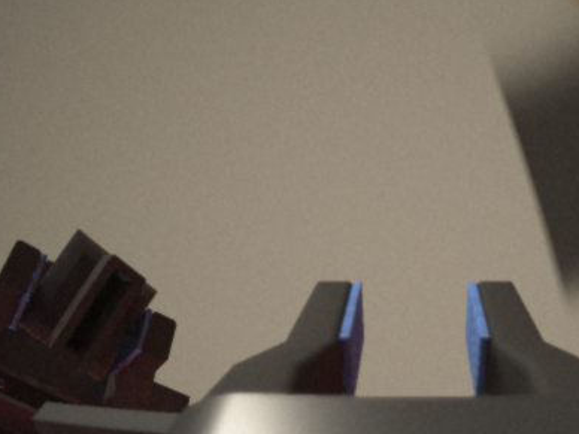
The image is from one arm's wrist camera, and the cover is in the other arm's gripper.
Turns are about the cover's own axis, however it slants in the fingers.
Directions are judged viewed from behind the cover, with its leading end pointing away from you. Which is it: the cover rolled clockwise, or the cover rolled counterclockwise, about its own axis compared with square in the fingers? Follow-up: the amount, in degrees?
Counterclockwise, 10°
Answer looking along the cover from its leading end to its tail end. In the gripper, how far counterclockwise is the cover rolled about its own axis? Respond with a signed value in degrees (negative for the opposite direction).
-10
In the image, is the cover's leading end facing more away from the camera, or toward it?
Toward
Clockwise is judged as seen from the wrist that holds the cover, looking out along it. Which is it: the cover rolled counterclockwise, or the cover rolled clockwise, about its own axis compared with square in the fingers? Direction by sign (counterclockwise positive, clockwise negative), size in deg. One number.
10
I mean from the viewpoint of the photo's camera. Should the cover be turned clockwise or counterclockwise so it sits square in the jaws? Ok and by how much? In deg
Counterclockwise, 10°
